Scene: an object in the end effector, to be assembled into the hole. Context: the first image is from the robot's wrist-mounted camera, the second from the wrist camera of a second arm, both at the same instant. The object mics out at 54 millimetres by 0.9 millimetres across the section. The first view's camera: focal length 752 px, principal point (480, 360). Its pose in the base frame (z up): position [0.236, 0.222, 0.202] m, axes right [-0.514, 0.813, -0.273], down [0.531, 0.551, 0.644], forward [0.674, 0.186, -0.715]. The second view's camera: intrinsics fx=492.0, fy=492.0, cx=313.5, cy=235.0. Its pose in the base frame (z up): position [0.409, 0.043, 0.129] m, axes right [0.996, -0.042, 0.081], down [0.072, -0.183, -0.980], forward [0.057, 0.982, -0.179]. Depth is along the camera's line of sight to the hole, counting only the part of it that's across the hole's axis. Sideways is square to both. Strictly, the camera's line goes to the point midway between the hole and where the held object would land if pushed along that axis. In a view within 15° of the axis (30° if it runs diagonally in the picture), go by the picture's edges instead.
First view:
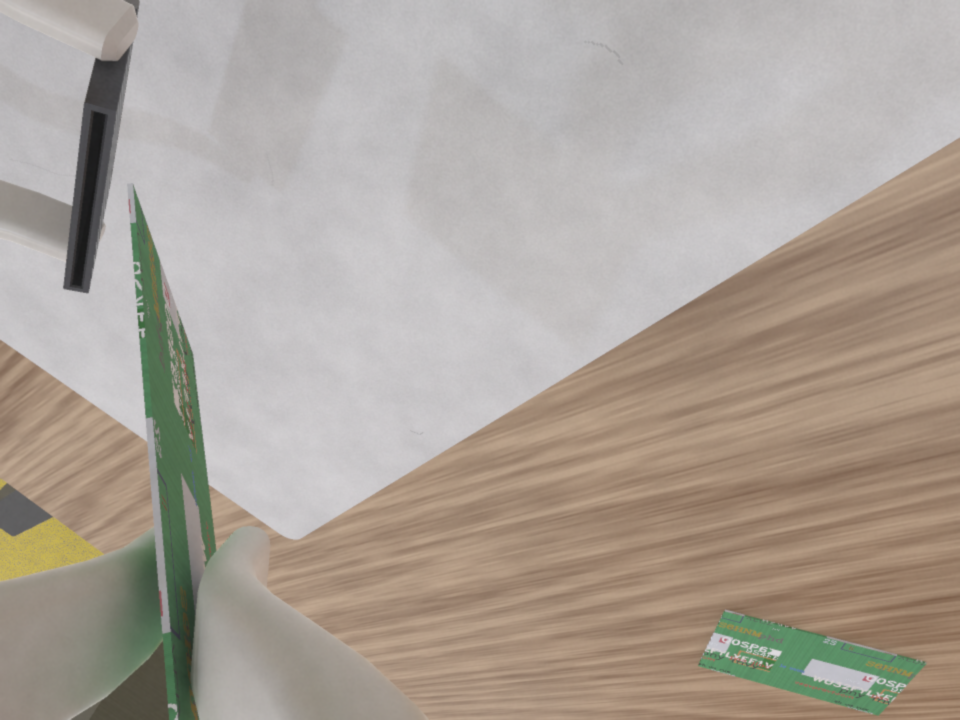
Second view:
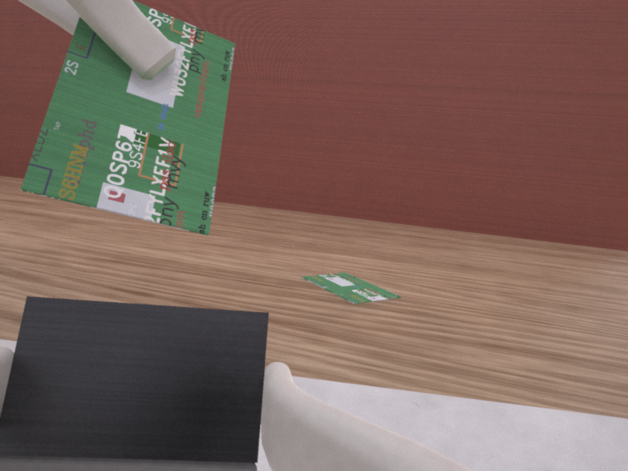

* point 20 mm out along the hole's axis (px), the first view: (71, 279)

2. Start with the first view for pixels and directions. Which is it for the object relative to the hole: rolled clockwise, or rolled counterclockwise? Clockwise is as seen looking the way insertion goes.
counterclockwise

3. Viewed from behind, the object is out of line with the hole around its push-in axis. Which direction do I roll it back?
Clockwise
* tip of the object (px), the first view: (165, 281)
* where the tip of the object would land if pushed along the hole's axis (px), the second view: (105, 310)
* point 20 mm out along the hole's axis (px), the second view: (163, 231)
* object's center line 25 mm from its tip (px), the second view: (137, 146)

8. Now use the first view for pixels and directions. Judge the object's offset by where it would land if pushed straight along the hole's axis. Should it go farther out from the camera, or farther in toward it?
Farther out from the camera, 15.8 mm.

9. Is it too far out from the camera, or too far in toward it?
Too far in toward the camera, 15.8 mm.

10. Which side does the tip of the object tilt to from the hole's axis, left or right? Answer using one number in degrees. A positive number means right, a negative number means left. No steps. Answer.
-10

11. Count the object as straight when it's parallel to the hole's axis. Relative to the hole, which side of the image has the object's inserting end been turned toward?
Left
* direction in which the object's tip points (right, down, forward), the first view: [-0.28, -0.84, 0.47]

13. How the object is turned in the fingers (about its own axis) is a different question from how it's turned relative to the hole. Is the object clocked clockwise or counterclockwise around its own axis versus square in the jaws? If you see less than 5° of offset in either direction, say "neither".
neither
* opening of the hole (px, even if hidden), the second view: (153, 306)
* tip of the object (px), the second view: (121, 214)
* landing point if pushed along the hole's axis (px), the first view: (178, 179)
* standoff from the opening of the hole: 28.9 mm
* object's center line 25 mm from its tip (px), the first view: (176, 391)

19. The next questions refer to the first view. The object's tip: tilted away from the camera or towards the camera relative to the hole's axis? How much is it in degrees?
0°

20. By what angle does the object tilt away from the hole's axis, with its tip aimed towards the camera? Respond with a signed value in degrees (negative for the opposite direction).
0
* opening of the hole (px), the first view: (86, 210)

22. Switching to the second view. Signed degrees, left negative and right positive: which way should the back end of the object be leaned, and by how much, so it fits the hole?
-2°

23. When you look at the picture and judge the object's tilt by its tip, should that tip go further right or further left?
The tip should go further right.

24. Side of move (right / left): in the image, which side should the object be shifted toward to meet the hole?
Right

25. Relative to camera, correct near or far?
Near

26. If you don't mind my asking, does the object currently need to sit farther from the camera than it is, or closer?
closer
